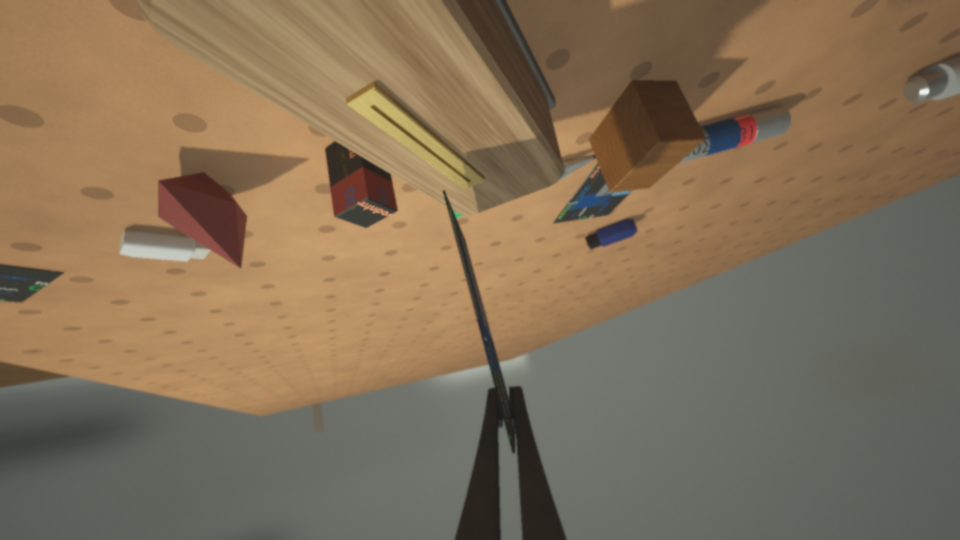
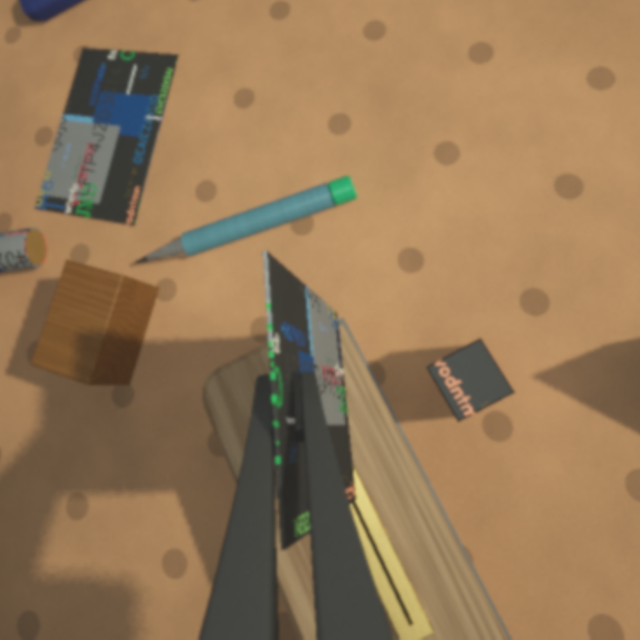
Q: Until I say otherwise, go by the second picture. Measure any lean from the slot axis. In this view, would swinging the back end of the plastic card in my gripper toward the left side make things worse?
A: Yes
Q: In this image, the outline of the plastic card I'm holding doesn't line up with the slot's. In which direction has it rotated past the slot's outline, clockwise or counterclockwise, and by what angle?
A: Clockwise, 22°.
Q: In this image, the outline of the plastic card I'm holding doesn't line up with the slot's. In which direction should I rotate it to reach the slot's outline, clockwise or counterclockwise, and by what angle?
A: Counterclockwise, 22°.
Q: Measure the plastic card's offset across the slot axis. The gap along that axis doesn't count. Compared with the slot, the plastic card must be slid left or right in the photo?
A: Right
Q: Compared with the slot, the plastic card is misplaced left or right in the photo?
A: Left
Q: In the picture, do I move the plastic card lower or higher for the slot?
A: Move it lower in the picture.
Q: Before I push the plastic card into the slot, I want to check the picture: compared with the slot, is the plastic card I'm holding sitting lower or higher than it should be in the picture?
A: higher
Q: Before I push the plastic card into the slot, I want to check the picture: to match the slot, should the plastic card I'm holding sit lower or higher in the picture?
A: lower
